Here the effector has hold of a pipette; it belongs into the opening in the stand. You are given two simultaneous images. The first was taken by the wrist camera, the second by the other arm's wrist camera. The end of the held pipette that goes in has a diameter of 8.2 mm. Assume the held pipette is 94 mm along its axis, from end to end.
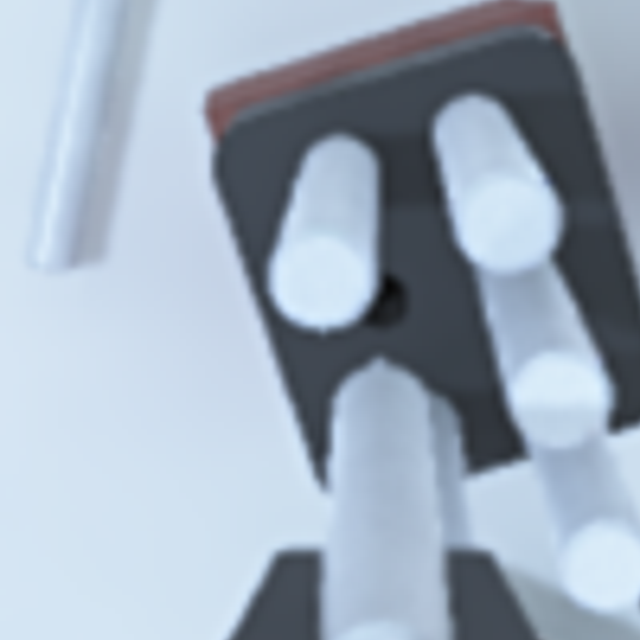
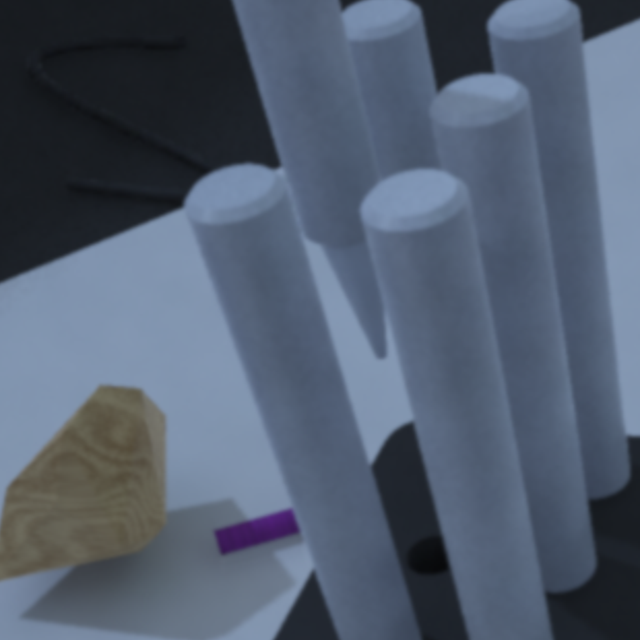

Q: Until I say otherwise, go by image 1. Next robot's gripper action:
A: It's lined up and straight, so slide it straight in.

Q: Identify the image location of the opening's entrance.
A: [381, 301]

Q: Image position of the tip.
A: [381, 364]

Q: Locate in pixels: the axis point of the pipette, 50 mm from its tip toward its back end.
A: [382, 497]

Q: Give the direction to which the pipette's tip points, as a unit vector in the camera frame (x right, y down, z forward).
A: [0.00, -0.35, 0.94]

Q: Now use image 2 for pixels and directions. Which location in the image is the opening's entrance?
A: [433, 555]

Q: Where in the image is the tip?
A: [381, 355]

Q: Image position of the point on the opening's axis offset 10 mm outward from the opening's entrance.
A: [420, 507]

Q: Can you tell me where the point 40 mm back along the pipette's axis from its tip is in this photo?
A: [303, 66]

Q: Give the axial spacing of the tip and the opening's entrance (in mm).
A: 37.5 mm

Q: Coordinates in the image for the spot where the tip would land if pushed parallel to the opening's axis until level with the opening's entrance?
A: [434, 554]

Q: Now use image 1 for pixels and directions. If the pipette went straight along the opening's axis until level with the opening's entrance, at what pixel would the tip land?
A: [381, 299]
